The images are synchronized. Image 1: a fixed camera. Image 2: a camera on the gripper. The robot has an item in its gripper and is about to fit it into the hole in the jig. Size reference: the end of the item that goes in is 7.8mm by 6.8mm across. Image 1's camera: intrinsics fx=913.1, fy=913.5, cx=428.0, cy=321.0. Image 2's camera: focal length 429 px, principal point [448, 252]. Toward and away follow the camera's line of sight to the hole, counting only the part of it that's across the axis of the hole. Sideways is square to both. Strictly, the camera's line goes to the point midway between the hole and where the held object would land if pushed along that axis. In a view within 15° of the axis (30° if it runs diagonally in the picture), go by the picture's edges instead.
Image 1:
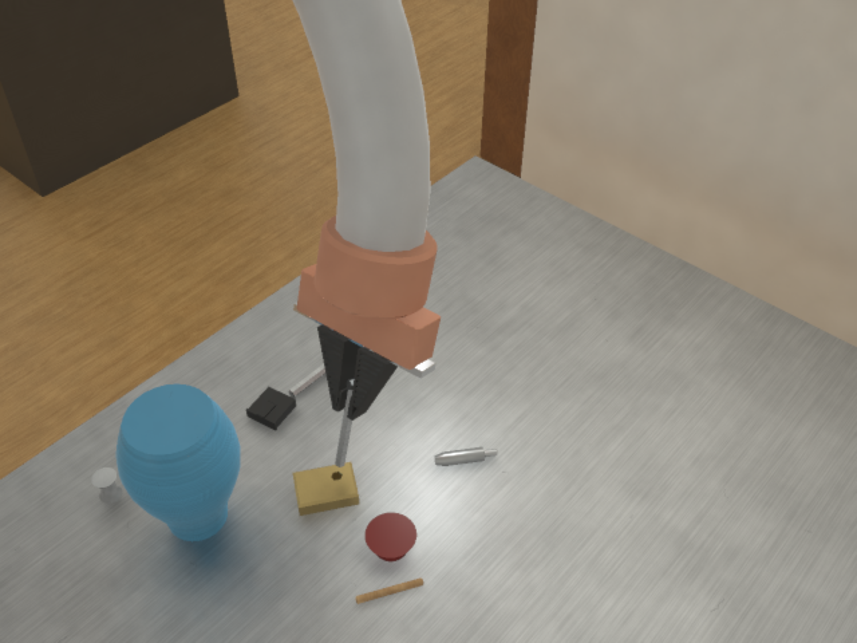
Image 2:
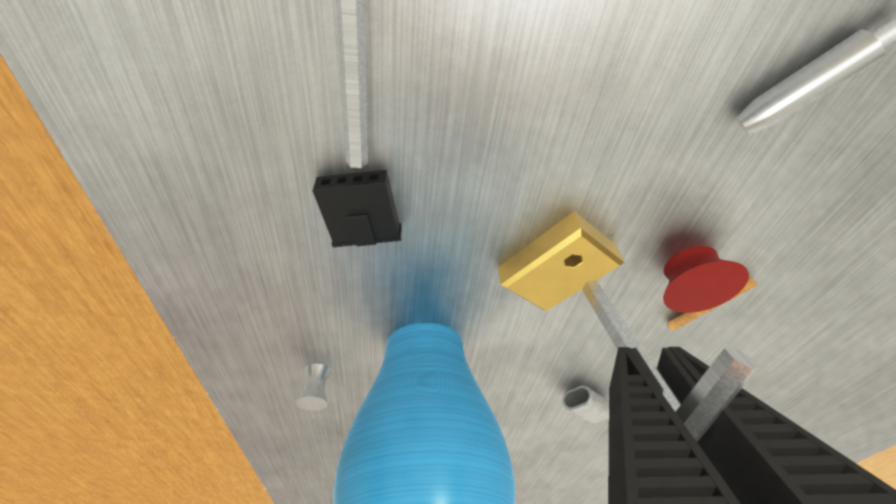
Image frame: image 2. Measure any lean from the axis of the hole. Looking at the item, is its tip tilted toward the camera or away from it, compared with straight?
away
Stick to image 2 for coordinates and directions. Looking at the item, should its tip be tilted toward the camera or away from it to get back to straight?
toward
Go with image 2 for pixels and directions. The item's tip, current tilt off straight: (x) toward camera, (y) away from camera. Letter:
y
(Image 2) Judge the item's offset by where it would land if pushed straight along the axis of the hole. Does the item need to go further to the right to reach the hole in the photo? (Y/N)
N
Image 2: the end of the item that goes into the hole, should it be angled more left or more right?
right
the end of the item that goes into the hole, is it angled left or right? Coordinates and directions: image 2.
left
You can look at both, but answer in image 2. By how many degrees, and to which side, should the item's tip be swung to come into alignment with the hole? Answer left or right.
7 degrees, right
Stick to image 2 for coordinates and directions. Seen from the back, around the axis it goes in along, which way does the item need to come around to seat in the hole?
Clockwise
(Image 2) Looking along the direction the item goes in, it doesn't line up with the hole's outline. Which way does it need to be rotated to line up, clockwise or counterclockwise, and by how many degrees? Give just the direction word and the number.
clockwise 22
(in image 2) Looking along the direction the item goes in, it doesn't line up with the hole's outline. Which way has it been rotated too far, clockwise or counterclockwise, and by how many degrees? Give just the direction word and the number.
counterclockwise 22
